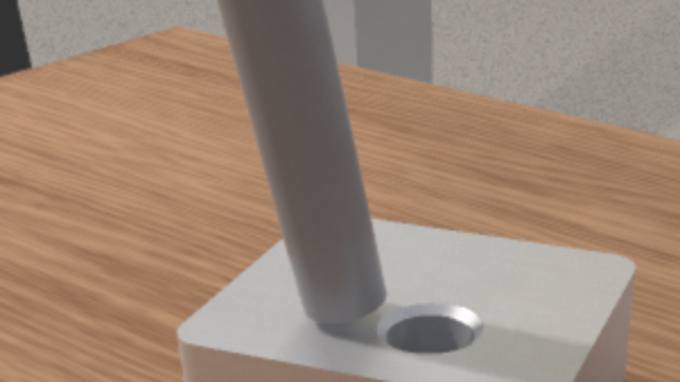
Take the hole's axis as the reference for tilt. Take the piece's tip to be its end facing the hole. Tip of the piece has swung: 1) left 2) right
2

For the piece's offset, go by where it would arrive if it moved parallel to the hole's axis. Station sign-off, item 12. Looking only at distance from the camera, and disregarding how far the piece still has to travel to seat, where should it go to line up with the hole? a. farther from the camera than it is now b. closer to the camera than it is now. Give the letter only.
b

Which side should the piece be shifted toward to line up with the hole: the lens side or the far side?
the lens side

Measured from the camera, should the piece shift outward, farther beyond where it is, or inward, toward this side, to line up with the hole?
Inward

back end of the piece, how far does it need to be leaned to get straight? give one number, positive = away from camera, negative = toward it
+4°

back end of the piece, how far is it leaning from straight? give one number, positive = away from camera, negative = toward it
-4°

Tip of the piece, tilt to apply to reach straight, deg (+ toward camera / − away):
4°

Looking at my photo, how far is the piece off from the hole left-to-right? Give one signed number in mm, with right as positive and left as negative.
-19 mm

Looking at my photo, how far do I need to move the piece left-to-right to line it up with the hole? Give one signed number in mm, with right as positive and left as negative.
+19 mm
